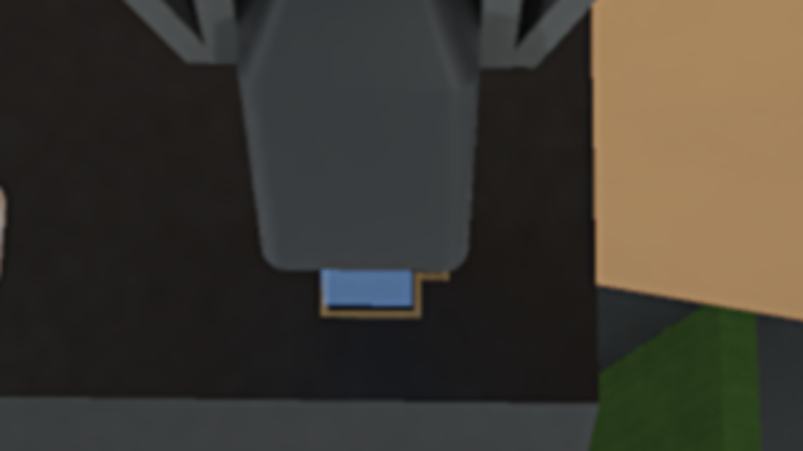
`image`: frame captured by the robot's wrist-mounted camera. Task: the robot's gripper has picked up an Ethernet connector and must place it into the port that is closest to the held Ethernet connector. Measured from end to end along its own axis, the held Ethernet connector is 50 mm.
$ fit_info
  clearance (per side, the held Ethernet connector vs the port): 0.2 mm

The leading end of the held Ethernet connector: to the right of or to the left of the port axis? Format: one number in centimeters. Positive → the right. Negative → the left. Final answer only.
-0.02
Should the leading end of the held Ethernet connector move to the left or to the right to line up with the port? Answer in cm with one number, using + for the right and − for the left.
0.02
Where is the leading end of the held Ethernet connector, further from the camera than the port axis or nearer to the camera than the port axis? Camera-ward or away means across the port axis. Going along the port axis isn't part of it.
Nearer
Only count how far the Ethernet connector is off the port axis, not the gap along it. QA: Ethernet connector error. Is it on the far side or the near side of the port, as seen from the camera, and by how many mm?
Near side, 4.0 mm
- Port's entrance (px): [372, 242]
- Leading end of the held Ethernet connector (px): [369, 235]
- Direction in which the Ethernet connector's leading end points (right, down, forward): [0.00, 0.36, 0.93]
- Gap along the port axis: 1.10 cm
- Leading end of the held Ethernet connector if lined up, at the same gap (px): [370, 187]
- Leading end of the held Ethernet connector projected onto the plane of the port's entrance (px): [371, 288]
